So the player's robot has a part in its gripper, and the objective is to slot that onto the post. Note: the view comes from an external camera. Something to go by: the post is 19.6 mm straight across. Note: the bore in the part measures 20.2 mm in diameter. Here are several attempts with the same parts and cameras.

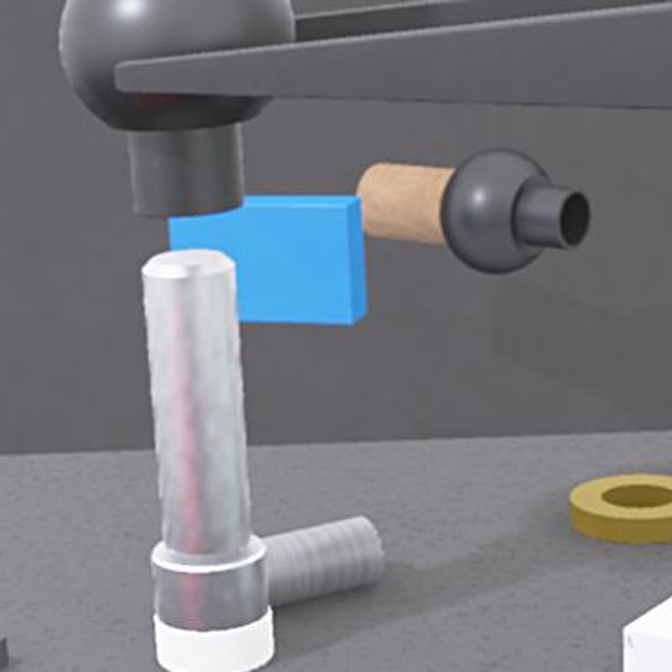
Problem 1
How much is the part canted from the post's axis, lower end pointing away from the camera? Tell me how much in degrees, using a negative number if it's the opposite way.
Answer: -0.1
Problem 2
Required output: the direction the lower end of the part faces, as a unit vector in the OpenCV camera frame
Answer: [0.07, 0.96, 0.28]

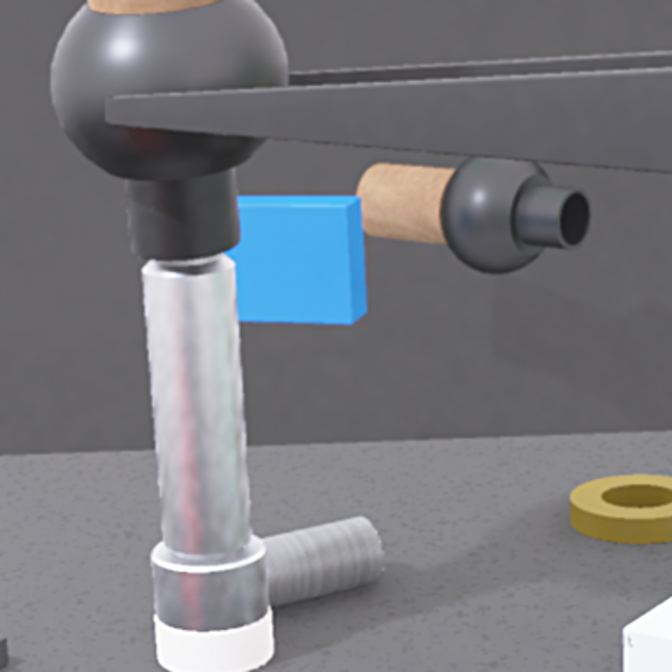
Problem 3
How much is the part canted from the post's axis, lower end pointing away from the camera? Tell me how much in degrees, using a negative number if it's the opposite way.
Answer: 6.3
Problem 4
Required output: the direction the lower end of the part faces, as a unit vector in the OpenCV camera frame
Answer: [0.10, 0.92, 0.38]

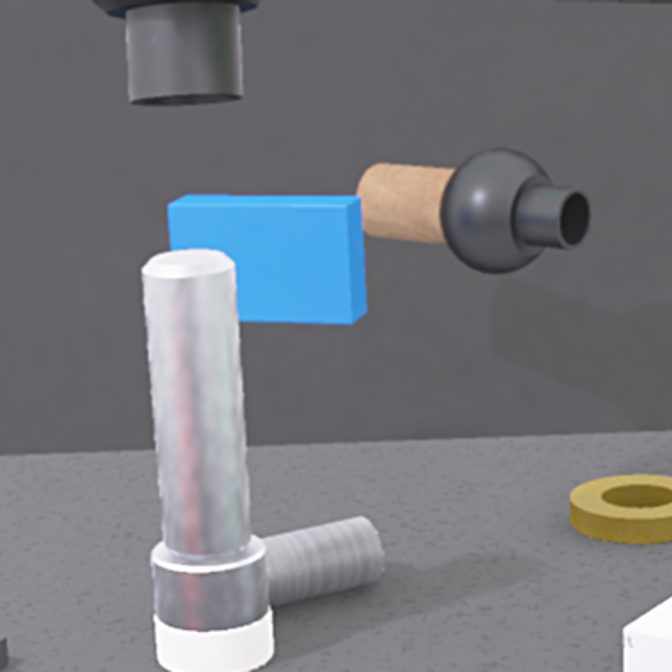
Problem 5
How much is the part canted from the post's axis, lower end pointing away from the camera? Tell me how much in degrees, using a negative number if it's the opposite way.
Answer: -12.4
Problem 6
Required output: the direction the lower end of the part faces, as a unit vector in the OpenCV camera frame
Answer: [0.05, 1.00, 0.07]

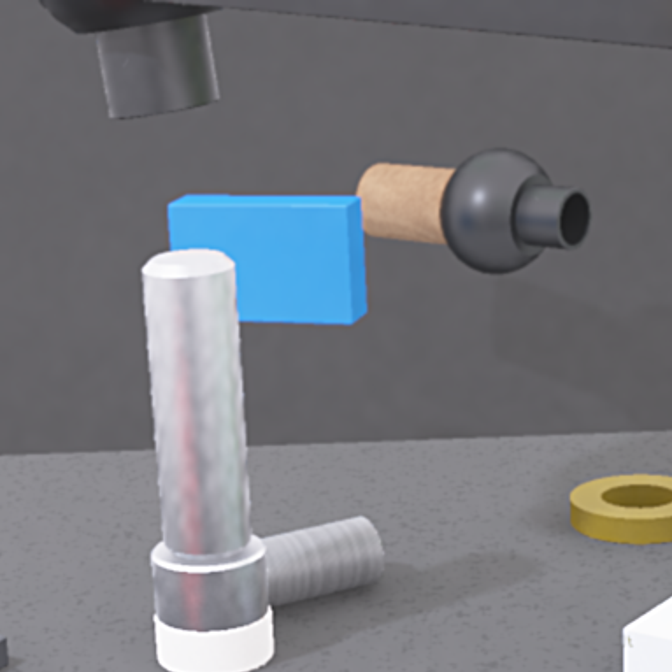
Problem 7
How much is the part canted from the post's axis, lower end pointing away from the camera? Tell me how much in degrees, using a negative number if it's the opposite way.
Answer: -3.2
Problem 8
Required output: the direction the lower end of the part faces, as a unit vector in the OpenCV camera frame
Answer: [0.17, 0.96, 0.23]

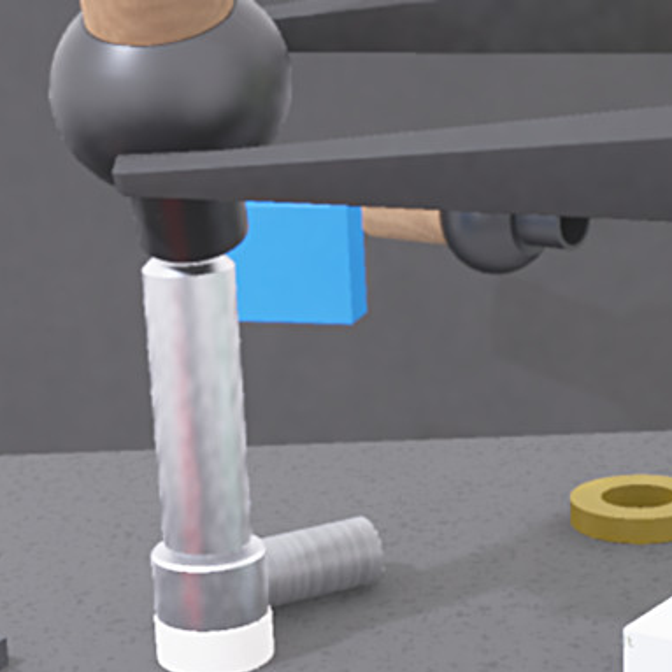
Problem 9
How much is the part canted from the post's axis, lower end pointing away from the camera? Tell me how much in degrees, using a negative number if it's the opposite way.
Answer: 21.1
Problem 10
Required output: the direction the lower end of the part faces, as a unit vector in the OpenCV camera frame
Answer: [0.14, 0.78, 0.61]

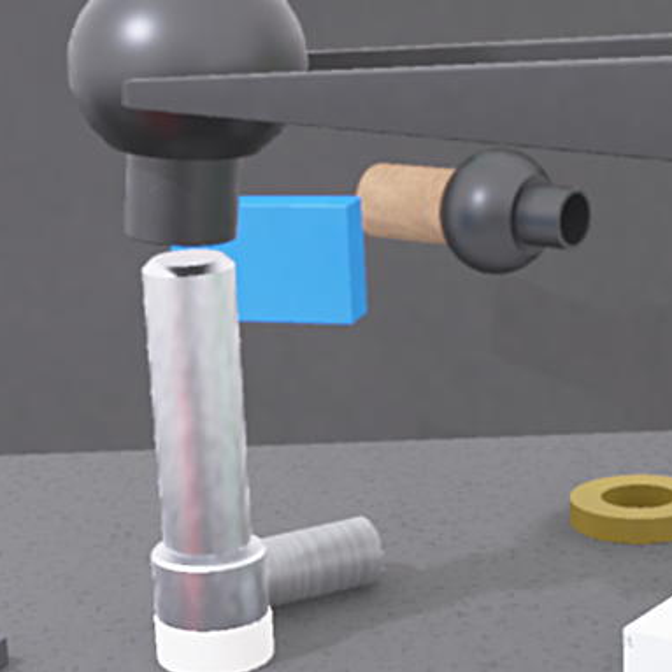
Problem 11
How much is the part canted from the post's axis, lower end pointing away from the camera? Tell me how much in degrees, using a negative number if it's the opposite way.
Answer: 1.7
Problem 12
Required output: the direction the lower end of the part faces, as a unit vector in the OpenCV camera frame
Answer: [-0.04, 0.95, 0.31]

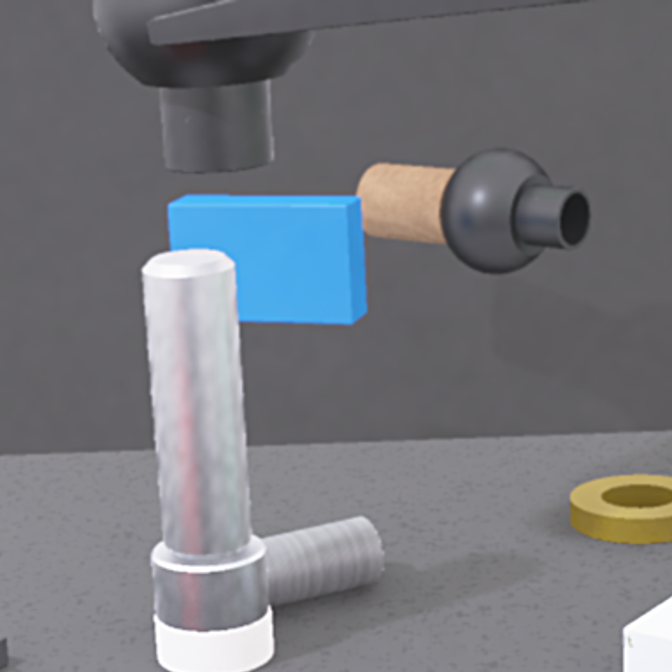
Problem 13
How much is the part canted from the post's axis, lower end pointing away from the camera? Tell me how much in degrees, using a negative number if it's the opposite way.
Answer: 0.4
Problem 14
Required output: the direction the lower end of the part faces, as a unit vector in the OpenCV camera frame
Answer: [0.07, 0.95, 0.29]

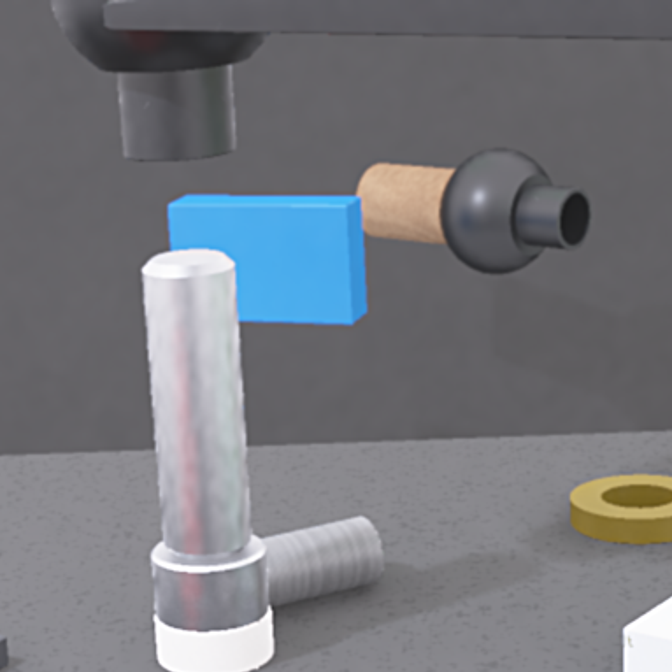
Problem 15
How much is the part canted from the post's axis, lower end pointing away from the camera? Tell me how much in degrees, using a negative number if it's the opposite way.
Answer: 0.0
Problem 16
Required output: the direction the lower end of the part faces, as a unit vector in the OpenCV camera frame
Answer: [0.07, 0.96, 0.28]
